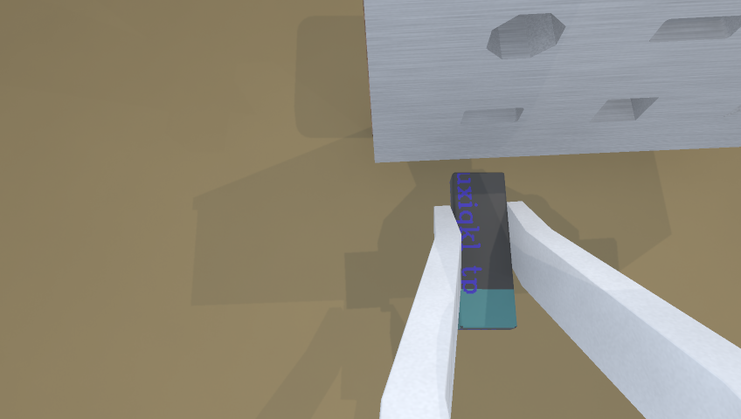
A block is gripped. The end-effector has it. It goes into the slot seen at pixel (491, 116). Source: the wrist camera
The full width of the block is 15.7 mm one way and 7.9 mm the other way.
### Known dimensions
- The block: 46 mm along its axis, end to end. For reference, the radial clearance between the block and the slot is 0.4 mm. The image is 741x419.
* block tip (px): (476, 176)
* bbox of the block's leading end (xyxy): [450, 172, 503, 181]
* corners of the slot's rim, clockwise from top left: (464, 110), (524, 107), (517, 122), (460, 124)
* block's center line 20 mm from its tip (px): (480, 239)
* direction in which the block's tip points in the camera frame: [0.01, -0.95, 0.31]
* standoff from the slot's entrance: 11.3 mm
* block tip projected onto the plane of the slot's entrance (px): (472, 143)
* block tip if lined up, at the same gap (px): (495, 153)
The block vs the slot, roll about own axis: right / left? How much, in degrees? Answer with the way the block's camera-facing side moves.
0.0°
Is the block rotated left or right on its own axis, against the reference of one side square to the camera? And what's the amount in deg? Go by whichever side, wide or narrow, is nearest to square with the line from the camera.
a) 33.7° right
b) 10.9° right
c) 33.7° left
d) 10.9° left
b
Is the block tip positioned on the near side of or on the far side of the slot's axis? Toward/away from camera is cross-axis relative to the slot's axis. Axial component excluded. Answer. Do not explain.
far side
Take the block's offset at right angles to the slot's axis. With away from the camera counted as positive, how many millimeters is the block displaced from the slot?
16.8 mm
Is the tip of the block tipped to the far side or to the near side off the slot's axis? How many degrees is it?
1.7° to the far side
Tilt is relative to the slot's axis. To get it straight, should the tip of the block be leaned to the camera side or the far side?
Lean it 1.7° to the camera side.
